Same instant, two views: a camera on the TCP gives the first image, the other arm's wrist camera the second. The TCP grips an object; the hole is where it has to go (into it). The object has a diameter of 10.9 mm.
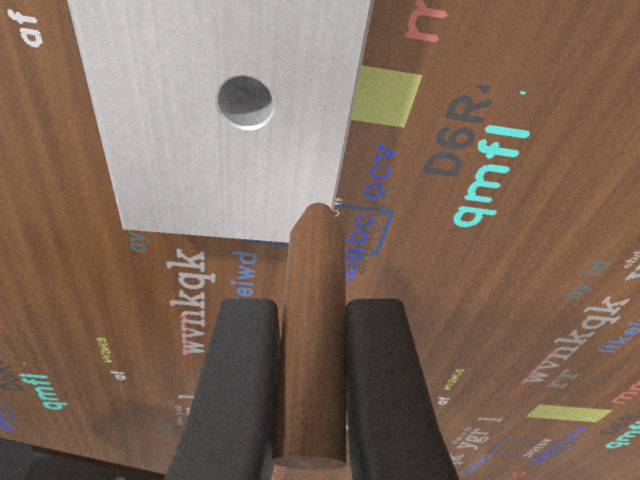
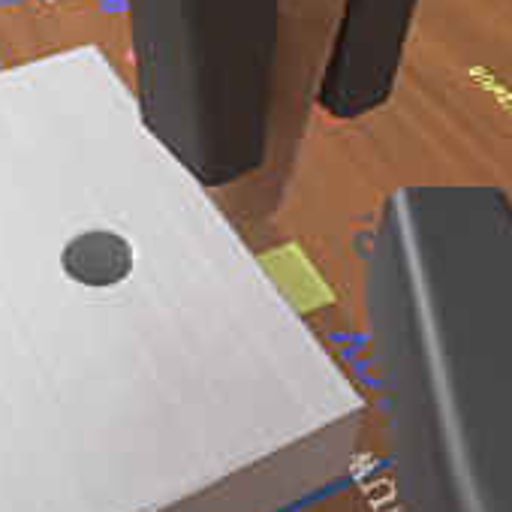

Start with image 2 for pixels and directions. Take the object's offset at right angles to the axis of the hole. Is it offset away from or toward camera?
Toward
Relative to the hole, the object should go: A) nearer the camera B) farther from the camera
B
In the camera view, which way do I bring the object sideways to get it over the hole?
To the left
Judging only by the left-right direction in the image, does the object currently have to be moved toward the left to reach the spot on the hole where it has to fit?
Yes
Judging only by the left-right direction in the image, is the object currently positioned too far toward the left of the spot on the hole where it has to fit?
No
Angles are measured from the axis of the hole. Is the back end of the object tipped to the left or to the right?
right
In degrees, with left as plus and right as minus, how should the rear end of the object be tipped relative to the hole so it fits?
+3.9°
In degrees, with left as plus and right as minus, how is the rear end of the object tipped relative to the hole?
-3.9°
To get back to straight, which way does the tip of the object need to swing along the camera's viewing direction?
Toward the camera
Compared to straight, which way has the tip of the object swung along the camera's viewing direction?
Away from the camera
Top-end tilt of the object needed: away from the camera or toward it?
The top end needs tilting 9.4° away from the camera.
